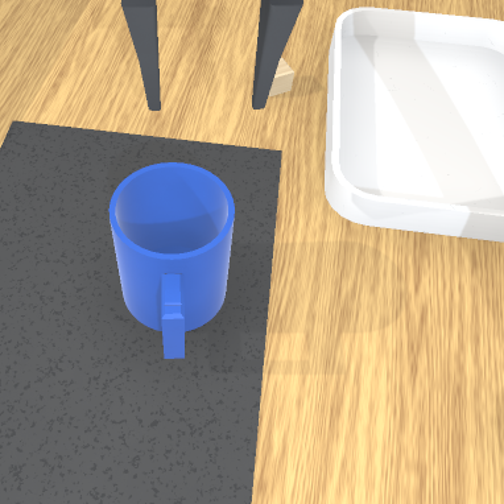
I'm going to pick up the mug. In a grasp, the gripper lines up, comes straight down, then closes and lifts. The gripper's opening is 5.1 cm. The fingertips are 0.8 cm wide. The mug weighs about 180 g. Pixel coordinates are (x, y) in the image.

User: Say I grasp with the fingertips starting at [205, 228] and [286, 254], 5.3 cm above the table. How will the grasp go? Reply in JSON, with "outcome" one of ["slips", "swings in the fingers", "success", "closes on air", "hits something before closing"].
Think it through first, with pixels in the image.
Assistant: Way in: clear.
The fingers overlap it by 2.9 cm from their tips.
Width at the pads: 0.5 cm
Once gripped, the pads press on it head-on.
Weight: about 180 g
Center of mass: [173, 265], 3.4 cm horizontally from the middle of where it's gripped
The pads can hold that.
Answer: {"outcome": "success"}
